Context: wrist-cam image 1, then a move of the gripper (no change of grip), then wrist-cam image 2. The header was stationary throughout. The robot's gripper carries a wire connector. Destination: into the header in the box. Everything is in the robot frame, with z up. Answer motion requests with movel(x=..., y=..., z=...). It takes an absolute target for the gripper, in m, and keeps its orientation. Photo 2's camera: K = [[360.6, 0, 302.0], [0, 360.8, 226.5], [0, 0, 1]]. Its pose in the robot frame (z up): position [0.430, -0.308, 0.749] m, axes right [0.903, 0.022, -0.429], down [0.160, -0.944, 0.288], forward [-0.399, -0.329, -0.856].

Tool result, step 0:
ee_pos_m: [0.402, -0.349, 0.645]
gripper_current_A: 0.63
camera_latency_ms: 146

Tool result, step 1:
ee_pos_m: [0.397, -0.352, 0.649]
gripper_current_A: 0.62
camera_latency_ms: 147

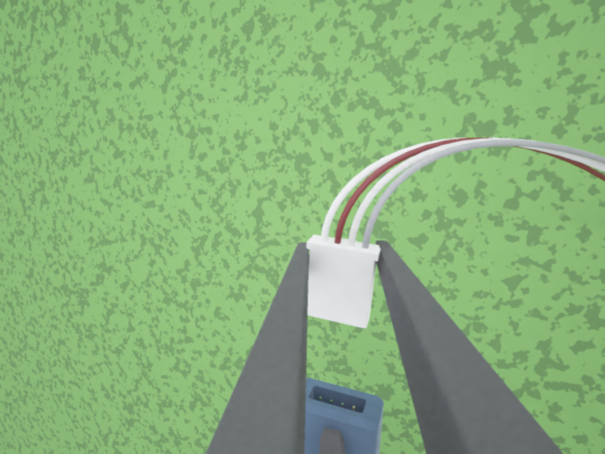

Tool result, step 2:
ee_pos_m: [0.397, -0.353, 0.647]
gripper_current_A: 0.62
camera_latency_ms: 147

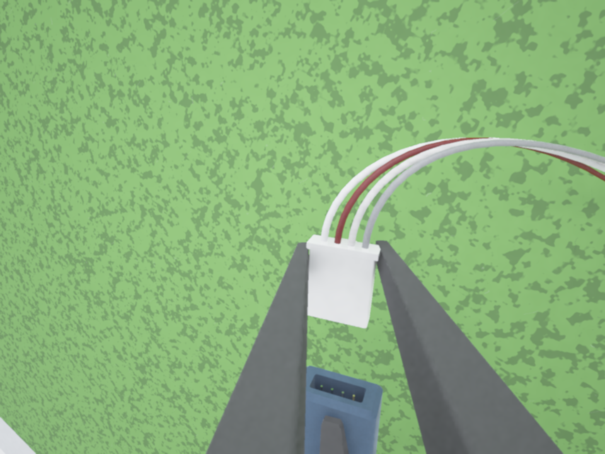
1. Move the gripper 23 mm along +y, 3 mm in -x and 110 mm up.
movel(x=0.394, y=-0.330, z=0.757)

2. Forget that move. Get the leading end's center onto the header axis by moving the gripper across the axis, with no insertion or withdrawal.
movel(x=0.396, y=-0.353, z=0.641)
